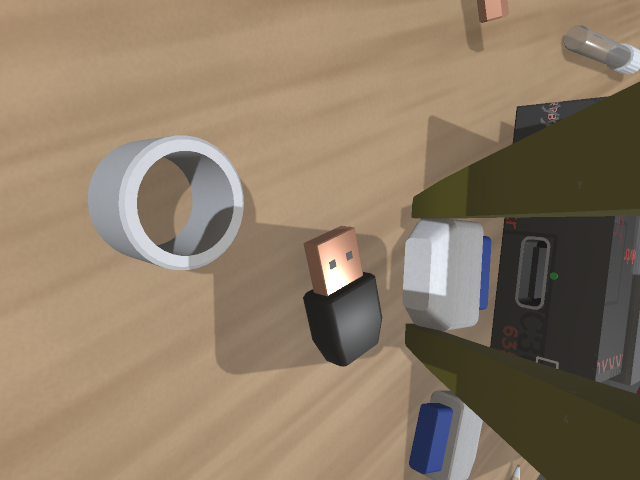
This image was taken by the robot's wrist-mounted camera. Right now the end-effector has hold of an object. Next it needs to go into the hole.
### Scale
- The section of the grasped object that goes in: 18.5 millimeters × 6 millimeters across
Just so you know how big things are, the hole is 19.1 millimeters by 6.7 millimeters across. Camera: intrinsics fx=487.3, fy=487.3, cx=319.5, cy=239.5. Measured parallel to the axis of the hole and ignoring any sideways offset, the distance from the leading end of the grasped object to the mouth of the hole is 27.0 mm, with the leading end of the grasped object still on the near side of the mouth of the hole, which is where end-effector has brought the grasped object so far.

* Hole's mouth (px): (532, 272)
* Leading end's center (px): (479, 272)
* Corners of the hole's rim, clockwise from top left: (524, 238), (547, 240), (540, 307), (517, 303)
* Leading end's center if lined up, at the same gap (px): (484, 273)
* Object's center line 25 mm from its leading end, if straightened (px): (420, 272)
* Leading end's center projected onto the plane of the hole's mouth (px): (526, 271)
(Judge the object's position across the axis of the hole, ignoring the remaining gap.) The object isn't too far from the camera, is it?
Yes, it is.
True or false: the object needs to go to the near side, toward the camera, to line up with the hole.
True
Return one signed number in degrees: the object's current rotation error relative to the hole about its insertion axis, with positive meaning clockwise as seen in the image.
-3
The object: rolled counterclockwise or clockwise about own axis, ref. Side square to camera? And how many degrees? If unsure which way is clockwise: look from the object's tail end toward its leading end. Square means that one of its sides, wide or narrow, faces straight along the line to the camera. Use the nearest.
Clockwise, 7 degrees
